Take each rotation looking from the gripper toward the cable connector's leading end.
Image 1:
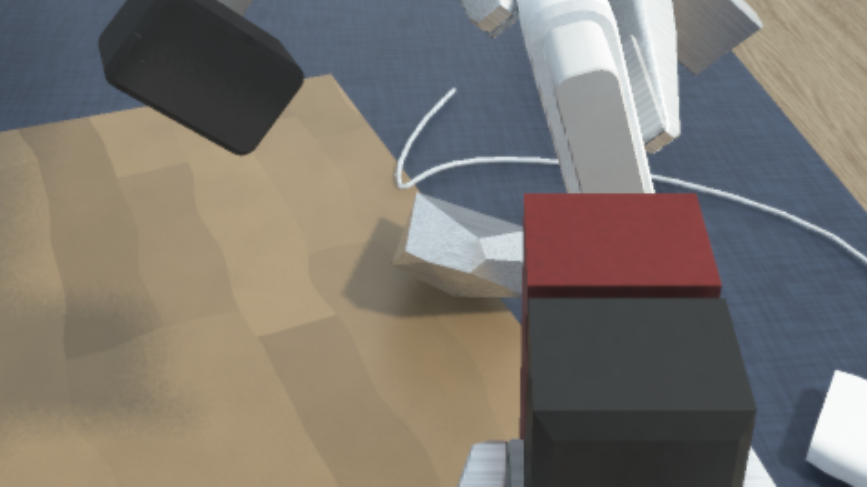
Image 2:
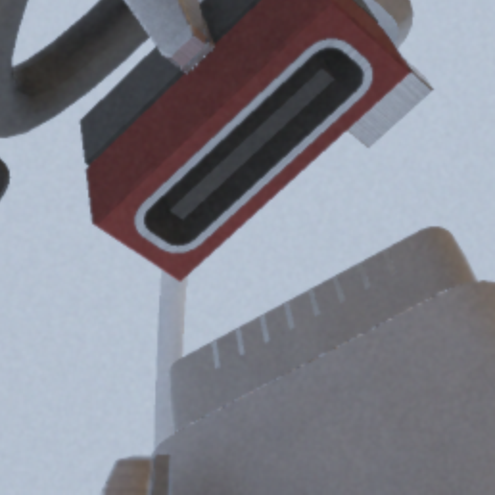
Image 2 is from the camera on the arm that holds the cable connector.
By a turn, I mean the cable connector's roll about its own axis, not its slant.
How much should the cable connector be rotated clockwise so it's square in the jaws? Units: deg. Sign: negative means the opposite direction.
30

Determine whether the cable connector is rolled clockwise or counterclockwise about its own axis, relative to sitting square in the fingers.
Counterclockwise

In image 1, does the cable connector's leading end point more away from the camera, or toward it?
Toward

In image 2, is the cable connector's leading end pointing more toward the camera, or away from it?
Away
